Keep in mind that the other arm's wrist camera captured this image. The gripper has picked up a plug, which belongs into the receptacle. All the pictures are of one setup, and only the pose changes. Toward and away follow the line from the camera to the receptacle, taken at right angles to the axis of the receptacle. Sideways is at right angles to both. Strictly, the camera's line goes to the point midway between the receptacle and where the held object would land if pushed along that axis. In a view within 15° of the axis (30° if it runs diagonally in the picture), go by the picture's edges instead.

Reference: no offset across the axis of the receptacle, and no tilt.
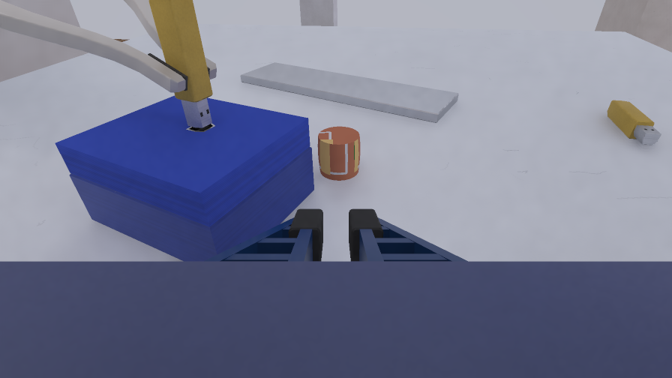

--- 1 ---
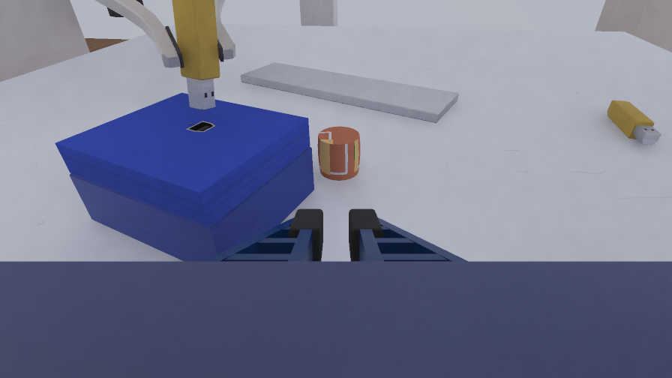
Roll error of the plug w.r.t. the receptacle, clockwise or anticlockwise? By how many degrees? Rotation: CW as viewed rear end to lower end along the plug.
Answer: Clockwise, 1 deg

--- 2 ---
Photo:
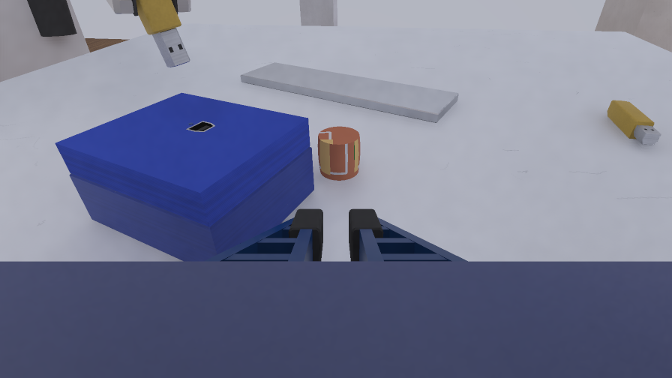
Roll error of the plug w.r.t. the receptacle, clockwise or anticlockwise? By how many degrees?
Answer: Clockwise, 23 deg

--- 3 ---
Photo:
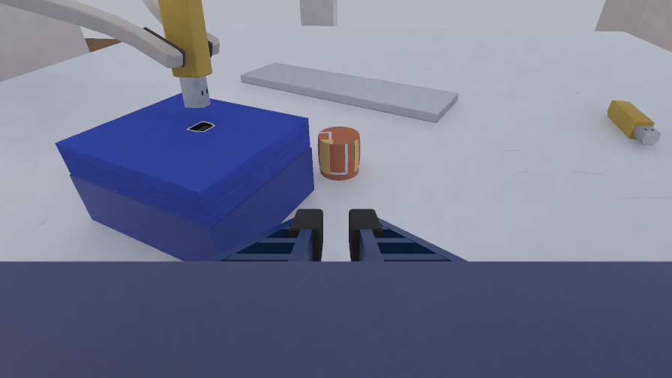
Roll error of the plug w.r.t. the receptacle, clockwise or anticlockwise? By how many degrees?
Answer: Anticlockwise, 16 deg

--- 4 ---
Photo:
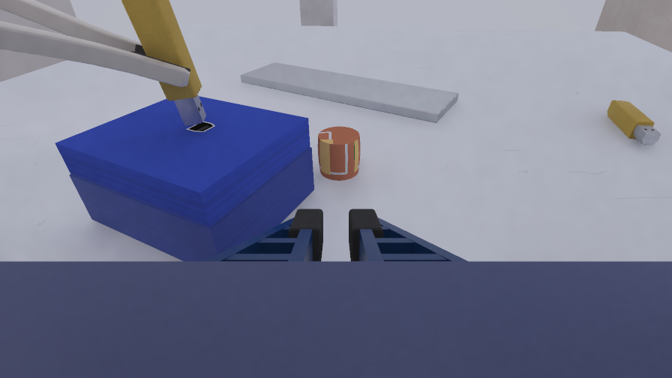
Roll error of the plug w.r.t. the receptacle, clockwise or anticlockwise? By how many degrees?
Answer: Anticlockwise, 30 deg

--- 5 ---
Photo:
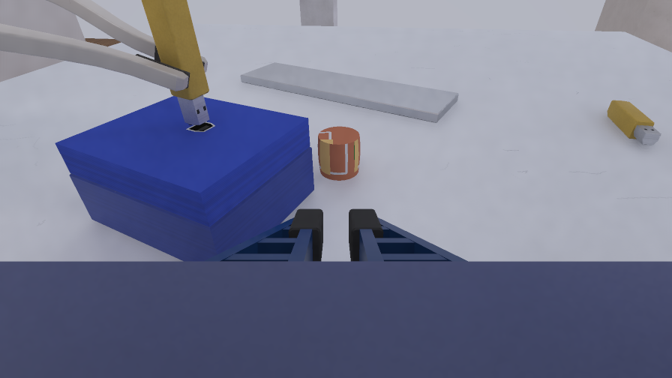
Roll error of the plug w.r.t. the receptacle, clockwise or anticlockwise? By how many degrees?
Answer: Clockwise, 2 deg
